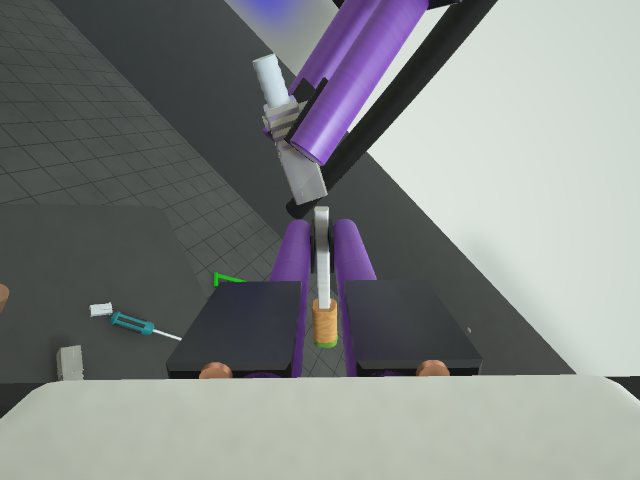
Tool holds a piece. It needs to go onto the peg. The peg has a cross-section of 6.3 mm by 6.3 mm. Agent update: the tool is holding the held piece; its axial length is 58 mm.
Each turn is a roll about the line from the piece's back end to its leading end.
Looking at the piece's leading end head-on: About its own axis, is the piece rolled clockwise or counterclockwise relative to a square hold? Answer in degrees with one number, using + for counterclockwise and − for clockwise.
20
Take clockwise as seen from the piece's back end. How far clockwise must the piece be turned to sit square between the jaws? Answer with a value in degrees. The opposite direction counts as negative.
-20
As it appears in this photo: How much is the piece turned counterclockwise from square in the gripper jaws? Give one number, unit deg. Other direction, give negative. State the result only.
-20
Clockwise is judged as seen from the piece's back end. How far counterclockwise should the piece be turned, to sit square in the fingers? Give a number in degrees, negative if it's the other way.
20
